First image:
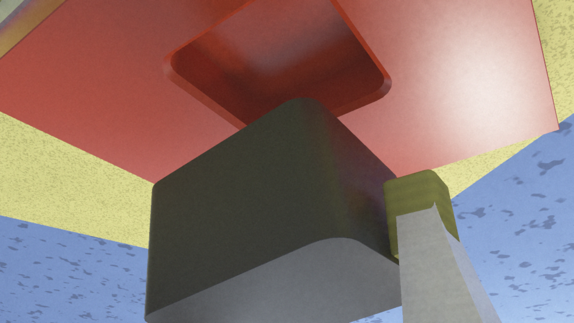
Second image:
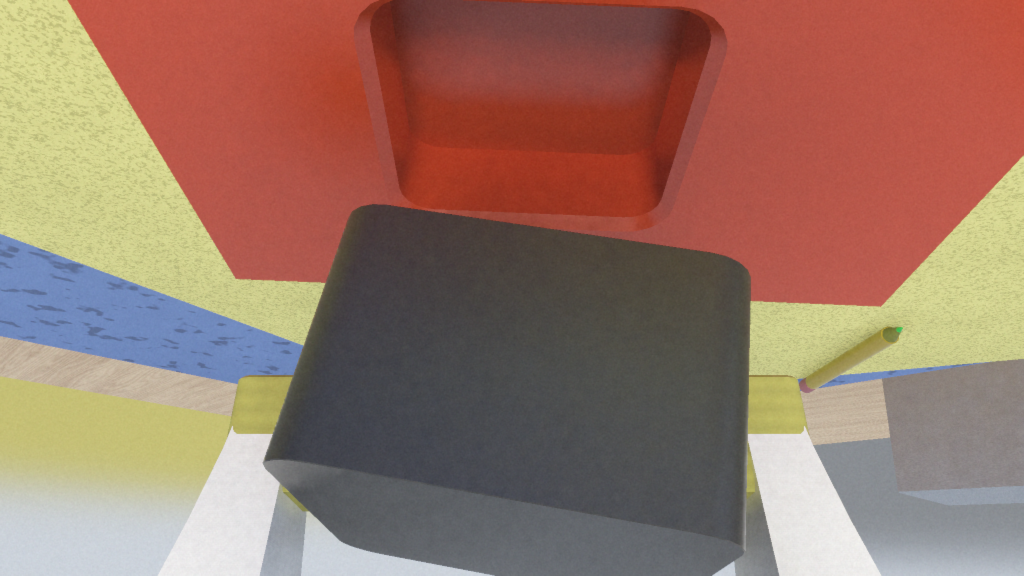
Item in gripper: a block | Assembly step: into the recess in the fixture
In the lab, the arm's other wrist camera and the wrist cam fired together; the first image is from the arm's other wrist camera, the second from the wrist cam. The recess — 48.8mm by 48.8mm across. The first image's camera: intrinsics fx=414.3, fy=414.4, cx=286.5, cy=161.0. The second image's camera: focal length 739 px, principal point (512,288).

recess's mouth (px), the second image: (534,135)
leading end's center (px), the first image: (281,186)
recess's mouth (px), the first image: (281,78)
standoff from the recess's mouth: 34.9 mm
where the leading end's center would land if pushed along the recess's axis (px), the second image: (544,133)
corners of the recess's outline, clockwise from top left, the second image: (361,6), (722,20), (655,227), (402,216)
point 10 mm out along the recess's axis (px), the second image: (532,184)
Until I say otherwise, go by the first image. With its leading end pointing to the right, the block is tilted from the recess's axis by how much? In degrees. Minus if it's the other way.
-6
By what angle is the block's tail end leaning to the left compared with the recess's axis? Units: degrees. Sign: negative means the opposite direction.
-6
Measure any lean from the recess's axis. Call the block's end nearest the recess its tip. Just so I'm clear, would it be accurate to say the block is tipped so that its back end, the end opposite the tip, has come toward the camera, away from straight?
Yes
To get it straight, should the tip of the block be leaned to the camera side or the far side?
Lean it 5° to the camera side.
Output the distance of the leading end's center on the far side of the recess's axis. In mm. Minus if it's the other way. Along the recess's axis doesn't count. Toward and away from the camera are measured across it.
1.5
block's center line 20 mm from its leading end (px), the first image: (293,260)
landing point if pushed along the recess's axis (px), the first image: (278,82)
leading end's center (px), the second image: (539,324)
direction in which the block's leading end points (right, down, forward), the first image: [-0.14, -0.80, 0.59]
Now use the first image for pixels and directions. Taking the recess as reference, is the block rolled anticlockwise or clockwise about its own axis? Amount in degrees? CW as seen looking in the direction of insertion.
1 degree anticlockwise
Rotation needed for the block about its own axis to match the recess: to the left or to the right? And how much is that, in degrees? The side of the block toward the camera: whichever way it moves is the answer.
1 degree right
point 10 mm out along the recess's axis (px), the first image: (282,105)
